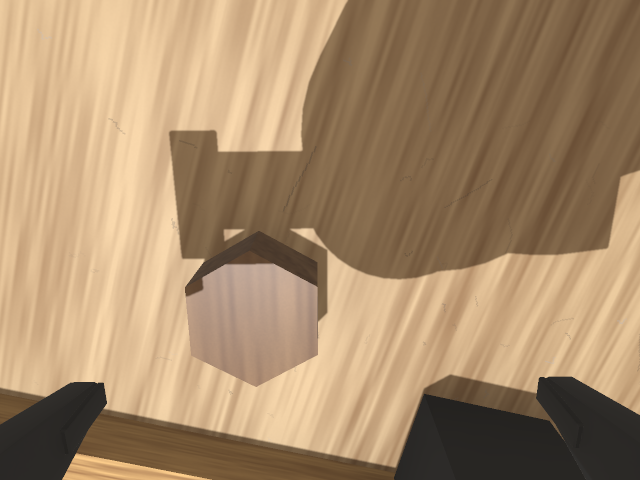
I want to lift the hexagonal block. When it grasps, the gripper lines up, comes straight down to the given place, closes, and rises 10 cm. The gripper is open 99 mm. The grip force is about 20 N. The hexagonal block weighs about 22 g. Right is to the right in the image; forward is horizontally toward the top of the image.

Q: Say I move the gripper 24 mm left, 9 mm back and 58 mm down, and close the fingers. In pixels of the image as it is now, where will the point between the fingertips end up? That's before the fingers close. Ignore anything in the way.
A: (253, 314)

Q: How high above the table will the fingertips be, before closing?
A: 10 mm

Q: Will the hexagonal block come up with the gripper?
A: Yes.

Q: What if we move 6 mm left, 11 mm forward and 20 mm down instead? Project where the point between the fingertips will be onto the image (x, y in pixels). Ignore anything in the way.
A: (297, 309)

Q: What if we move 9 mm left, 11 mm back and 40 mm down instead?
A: (292, 345)

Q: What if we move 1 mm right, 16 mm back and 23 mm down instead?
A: (323, 392)

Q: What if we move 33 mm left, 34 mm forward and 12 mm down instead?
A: (181, 235)

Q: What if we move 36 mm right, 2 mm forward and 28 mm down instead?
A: (446, 327)
